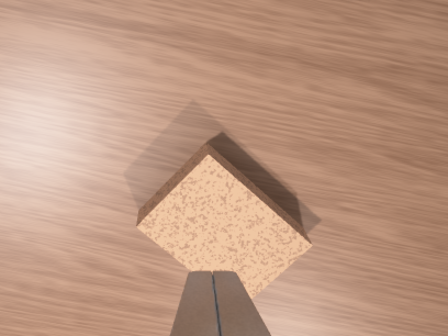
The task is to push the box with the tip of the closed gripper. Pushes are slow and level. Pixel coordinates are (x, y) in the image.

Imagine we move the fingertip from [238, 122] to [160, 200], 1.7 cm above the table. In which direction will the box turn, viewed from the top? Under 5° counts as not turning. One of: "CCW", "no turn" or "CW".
CCW
